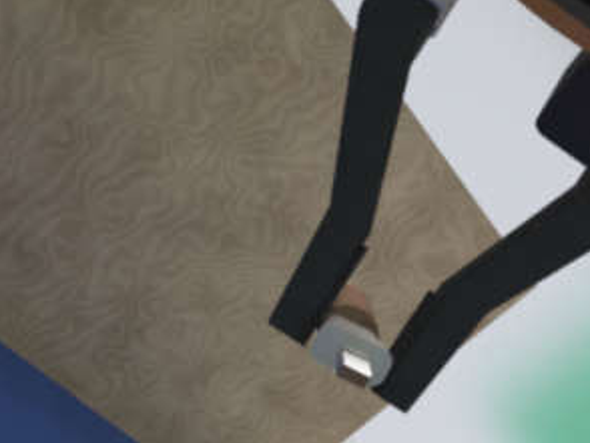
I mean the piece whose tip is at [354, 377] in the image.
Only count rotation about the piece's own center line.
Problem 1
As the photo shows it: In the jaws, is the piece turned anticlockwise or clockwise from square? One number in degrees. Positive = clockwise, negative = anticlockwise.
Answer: -6
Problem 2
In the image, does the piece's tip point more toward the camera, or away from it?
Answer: Toward
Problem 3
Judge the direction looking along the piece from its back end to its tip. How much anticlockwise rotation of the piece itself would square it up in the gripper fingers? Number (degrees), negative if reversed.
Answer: 6
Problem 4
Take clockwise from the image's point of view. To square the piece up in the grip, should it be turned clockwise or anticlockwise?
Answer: Clockwise
